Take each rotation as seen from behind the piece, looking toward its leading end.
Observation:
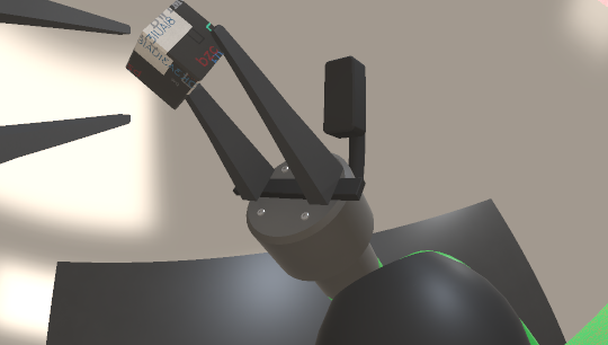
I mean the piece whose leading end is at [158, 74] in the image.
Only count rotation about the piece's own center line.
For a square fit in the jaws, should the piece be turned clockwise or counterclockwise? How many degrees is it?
counterclockwise, 22°
